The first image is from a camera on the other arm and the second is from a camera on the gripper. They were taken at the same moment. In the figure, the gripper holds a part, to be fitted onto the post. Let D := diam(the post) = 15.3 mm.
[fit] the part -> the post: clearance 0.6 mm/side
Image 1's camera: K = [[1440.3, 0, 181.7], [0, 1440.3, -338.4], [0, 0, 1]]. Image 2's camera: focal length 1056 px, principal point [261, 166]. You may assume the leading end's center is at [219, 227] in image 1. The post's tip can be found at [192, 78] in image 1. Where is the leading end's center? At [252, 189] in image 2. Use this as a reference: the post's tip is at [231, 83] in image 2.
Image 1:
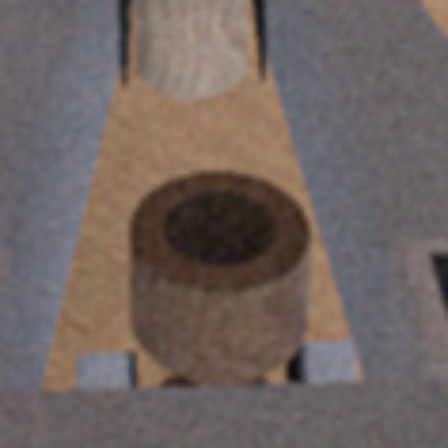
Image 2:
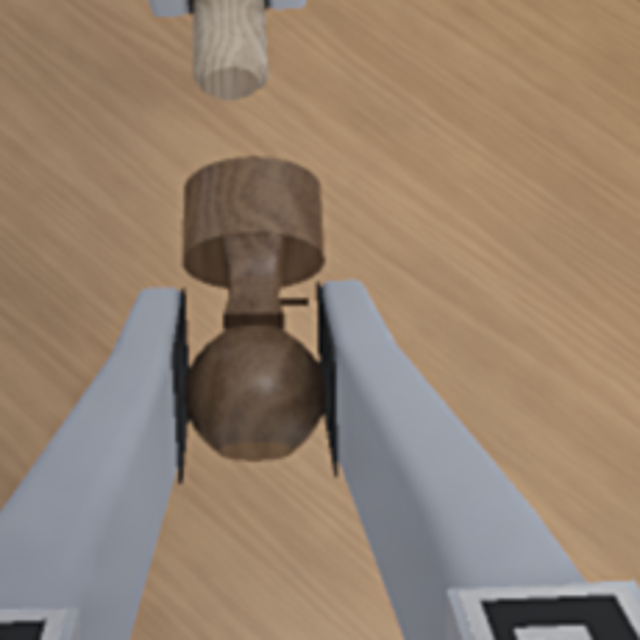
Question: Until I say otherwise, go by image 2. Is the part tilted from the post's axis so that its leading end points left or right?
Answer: right

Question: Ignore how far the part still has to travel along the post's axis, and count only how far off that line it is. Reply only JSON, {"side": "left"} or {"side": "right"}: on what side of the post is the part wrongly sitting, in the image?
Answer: {"side": "right"}
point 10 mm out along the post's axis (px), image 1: [194, 140]
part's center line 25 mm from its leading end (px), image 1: [217, 366]
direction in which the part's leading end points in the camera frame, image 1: [0.00, -0.95, -0.30]
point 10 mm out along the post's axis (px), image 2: [232, 124]
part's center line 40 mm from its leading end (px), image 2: [255, 394]
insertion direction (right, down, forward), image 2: [-0.04, -0.85, 0.53]
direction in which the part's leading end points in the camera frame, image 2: [-0.02, -0.87, 0.49]
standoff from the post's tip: 24.9 mm
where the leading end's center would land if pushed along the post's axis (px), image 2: [248, 84]
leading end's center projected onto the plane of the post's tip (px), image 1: [216, 74]

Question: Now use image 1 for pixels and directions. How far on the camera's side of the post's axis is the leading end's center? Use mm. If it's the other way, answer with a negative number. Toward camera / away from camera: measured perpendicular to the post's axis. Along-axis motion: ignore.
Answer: -0.7

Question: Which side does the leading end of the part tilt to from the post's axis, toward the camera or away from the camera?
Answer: toward

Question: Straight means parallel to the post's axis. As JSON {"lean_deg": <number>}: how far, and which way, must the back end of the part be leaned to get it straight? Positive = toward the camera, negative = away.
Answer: {"lean_deg": 2}
